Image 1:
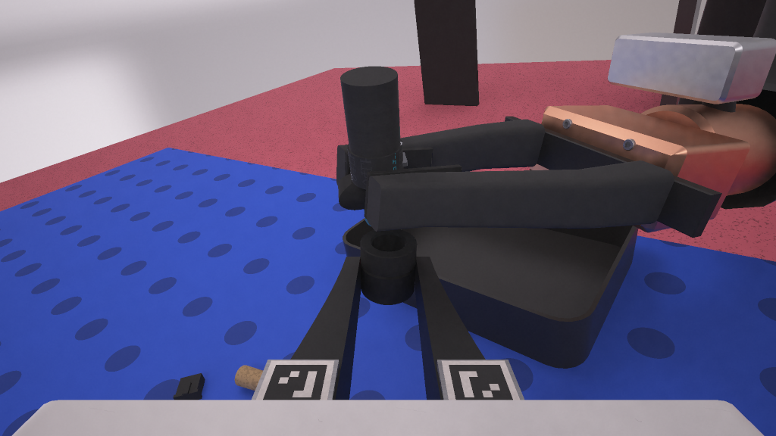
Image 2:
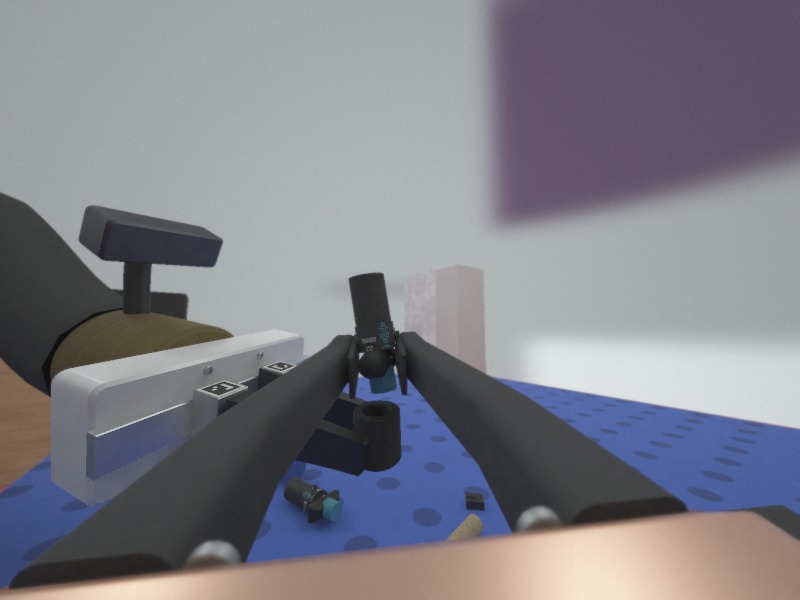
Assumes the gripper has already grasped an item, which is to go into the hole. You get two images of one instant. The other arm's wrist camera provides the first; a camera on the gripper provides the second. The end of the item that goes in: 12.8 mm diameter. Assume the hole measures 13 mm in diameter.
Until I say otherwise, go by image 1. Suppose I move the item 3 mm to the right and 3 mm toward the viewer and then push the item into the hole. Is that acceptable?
No. Swing the item's rear end 4° to the right and 10° away from the viewer, pivoting on its tip. Then make that move, and guide it straight in.
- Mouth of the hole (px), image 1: (388, 241)
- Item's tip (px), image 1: (381, 218)
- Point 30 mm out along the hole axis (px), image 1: (390, 171)
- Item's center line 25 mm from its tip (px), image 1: (376, 163)
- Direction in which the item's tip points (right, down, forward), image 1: [0.06, 0.78, 0.62]
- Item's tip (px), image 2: (384, 389)
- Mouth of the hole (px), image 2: (376, 409)
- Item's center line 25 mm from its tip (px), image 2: (376, 338)
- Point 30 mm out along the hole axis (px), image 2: (374, 347)
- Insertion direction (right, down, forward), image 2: [0.03, 1.00, 0.06]
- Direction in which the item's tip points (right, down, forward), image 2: [0.16, 0.98, -0.07]
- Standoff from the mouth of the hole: 9 mm
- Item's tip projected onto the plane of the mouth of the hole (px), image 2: (384, 407)
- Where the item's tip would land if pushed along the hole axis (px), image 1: (381, 237)
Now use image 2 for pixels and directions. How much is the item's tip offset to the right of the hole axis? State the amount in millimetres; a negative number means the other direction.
+4
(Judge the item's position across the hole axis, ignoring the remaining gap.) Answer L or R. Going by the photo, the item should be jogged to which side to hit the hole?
L
